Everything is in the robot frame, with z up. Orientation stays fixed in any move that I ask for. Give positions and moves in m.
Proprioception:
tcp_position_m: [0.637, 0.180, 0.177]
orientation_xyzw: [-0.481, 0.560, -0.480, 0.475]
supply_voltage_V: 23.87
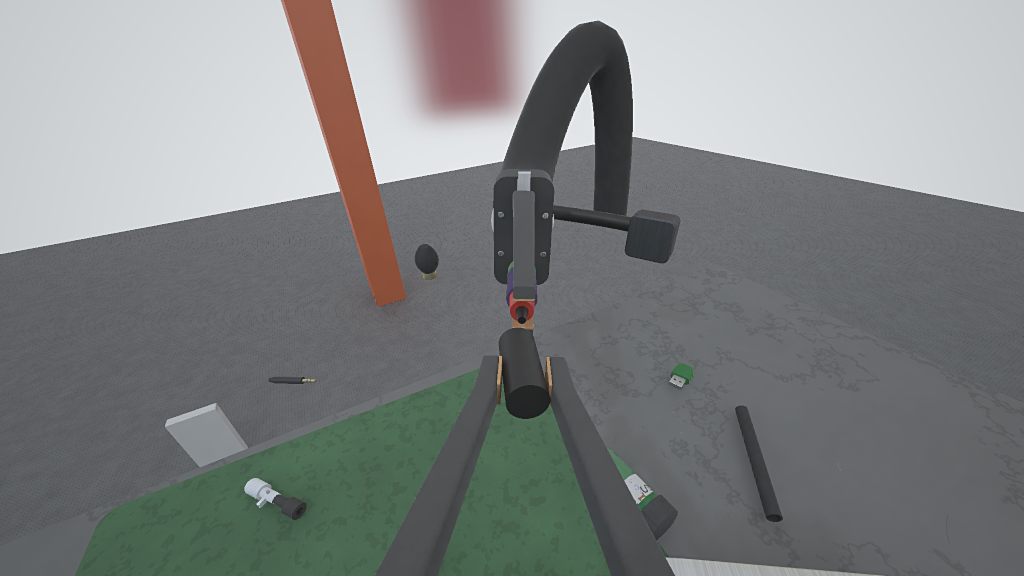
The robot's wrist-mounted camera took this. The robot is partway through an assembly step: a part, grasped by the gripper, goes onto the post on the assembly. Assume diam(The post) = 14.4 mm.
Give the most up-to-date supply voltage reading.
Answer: 23.87 V
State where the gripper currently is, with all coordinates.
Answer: [0.637, 0.180, 0.177]
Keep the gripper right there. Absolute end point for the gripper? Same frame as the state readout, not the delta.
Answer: [0.637, 0.180, 0.177]
